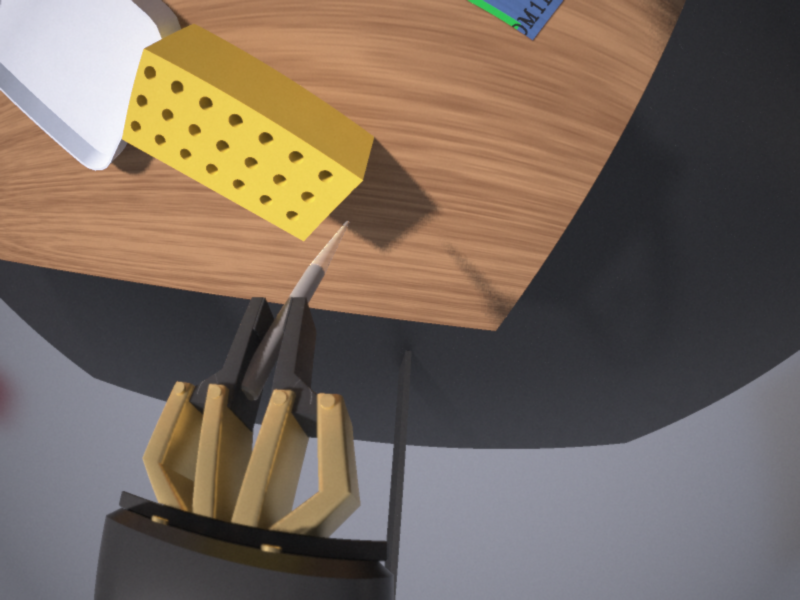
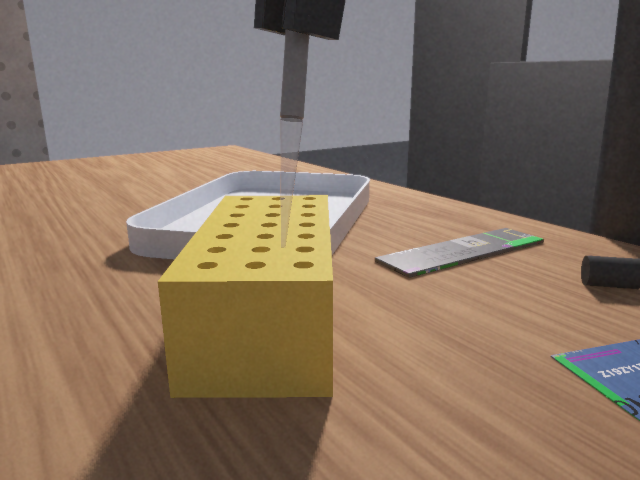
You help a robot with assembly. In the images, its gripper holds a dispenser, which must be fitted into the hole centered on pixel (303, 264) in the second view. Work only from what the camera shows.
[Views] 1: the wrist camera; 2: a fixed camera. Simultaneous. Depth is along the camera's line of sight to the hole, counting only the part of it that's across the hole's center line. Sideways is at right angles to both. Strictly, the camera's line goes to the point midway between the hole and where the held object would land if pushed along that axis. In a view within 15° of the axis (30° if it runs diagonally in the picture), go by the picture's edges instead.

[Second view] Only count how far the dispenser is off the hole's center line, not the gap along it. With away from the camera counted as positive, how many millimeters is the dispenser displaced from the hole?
-24 mm
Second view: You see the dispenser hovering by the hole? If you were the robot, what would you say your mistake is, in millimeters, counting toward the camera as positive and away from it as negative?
+24 mm
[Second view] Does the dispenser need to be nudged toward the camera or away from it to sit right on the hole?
Away from it
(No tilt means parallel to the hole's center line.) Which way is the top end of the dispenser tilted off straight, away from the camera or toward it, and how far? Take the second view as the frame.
Away from the camera, 14 degrees
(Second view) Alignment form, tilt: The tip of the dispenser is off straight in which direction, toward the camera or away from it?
The tip is off straight by 14° toward the camera.
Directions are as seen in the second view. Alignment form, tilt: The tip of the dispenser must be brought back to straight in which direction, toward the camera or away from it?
The tip must be brought back 14° away from the camera.
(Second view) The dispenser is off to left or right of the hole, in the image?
Left
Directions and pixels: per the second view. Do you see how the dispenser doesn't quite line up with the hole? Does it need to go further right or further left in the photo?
It needs to go further right.
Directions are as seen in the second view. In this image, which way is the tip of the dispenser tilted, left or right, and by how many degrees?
Left, 5 degrees
